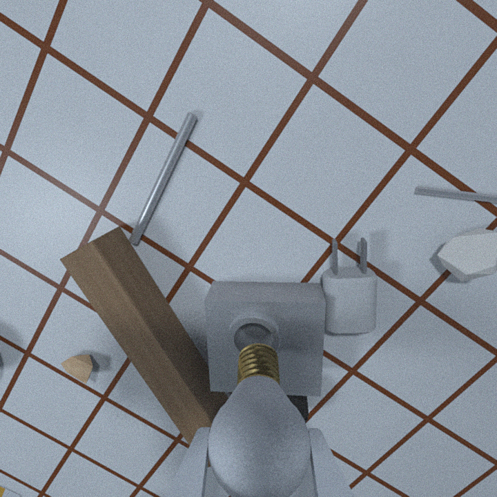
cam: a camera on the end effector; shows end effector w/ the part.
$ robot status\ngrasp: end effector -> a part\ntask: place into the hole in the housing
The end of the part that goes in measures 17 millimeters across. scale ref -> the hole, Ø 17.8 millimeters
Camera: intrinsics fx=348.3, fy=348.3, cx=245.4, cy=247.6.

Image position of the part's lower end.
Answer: (258, 356)
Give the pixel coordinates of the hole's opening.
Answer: (253, 340)
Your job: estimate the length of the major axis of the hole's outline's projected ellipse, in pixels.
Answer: 40
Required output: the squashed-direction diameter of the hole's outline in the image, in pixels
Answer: 34
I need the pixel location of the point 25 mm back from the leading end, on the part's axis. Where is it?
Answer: (258, 410)
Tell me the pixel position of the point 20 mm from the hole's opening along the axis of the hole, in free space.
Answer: (249, 368)
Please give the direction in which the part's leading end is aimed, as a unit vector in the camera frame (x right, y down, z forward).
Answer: [0.02, -0.50, 0.87]
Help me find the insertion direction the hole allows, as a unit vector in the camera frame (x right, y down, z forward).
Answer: [0.10, -0.32, 0.94]
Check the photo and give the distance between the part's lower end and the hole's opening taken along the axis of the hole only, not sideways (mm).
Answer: 10.0
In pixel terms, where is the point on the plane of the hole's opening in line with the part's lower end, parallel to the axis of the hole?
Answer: (259, 343)
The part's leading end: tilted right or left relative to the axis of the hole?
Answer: Left
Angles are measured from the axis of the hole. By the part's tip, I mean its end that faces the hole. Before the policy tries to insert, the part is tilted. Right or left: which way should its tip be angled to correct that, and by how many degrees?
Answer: Right, 5 degrees
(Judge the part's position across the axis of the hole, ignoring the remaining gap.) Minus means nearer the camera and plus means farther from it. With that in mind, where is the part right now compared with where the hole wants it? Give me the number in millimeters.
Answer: +1.1 mm
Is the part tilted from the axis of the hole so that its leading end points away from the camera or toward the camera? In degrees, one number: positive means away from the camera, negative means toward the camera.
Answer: -11
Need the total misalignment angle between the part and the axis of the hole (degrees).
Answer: 12
